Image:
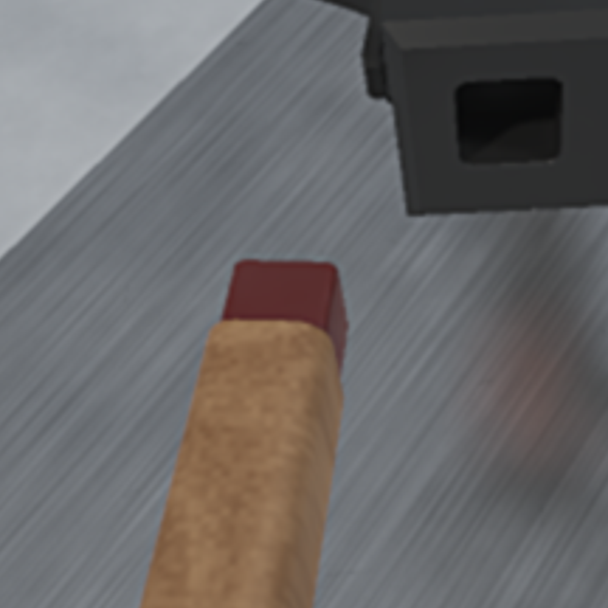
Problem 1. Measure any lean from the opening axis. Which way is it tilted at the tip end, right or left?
right
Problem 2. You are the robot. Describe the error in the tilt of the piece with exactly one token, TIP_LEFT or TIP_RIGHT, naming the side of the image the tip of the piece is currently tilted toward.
TIP_RIGHT
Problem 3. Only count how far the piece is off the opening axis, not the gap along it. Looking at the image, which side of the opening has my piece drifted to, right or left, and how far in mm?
Left, 26.8 mm
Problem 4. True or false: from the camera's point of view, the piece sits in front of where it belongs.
False
